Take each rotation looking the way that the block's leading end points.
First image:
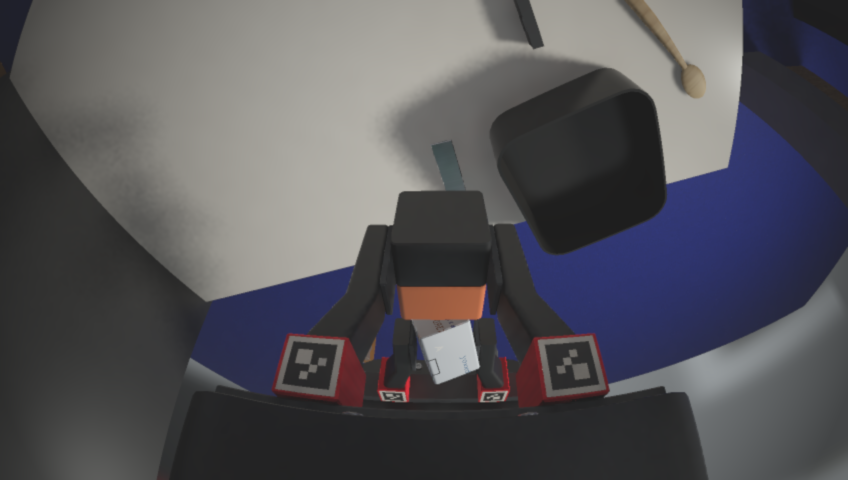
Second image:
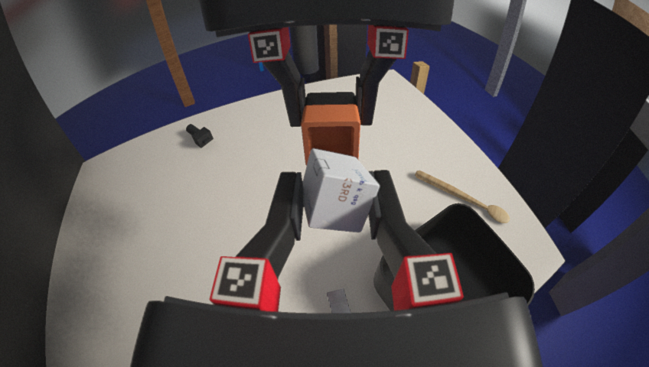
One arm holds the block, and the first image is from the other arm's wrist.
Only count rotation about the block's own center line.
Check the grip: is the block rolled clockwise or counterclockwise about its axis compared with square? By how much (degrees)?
17° clockwise

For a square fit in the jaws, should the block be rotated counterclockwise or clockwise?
counterclockwise
